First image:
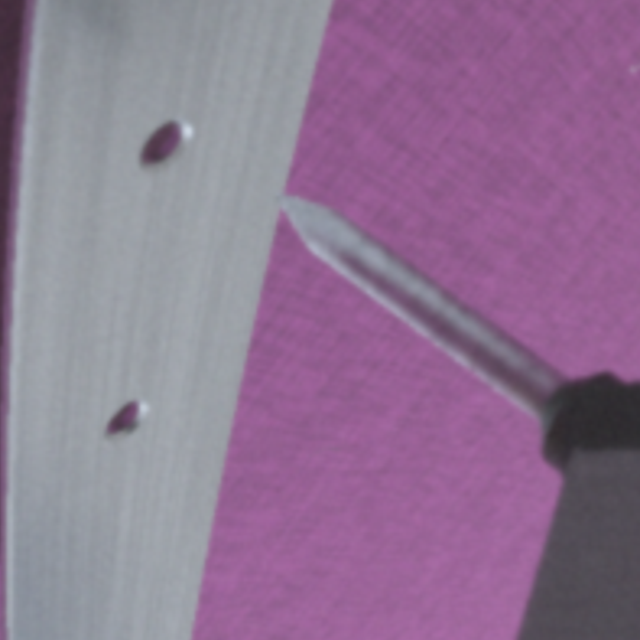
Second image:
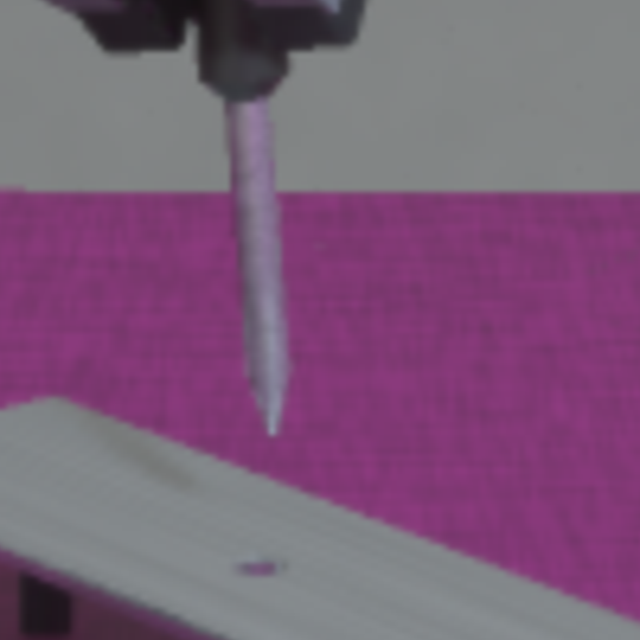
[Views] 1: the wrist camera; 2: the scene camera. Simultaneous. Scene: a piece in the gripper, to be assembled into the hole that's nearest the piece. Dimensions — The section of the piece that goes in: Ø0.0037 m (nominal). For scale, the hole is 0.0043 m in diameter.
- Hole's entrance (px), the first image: (165, 146)
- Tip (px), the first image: (278, 196)
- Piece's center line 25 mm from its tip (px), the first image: (509, 366)
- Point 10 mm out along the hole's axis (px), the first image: (241, 218)
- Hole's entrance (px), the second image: (257, 565)
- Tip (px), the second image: (273, 436)
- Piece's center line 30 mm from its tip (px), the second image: (245, 94)
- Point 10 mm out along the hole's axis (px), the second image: (259, 455)
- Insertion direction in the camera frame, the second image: [0.05, 0.95, 0.32]
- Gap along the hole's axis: 10.8 mm
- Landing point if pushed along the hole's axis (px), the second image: (271, 553)
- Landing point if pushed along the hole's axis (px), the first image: (195, 120)
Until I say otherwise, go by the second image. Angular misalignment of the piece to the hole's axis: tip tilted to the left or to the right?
Right
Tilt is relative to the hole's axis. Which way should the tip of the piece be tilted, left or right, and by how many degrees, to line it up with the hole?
Left, 5 degrees
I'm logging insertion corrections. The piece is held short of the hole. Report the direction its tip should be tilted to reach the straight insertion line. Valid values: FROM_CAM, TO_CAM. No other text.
FROM_CAM
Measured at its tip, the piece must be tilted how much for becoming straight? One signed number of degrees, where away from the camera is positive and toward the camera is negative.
+6°
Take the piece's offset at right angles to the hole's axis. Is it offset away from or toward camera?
Away
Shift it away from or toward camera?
Toward
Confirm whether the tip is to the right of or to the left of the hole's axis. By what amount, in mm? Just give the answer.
Right, 1.2 mm
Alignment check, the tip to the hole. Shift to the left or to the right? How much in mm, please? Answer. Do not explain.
Left, 1.2 mm
